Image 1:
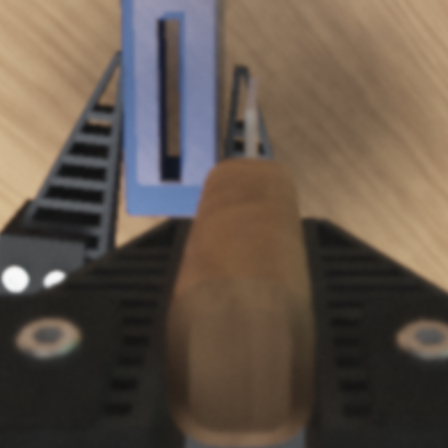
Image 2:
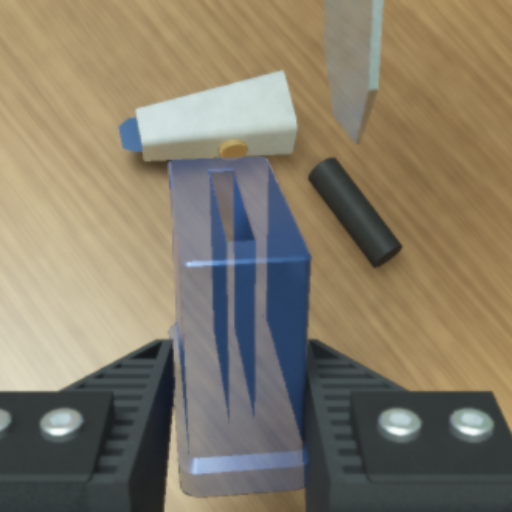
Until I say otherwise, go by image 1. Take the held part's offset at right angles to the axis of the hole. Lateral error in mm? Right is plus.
14.7 mm
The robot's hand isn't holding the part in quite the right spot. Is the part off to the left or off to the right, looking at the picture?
It's off to the right.
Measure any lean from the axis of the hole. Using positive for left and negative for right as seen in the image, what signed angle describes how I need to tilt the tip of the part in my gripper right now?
2°
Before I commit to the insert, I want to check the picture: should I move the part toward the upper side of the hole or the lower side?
Move it toward the upper side in the picture.
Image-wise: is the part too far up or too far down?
Too far down
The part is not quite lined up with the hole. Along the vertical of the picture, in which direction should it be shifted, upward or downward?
Upward
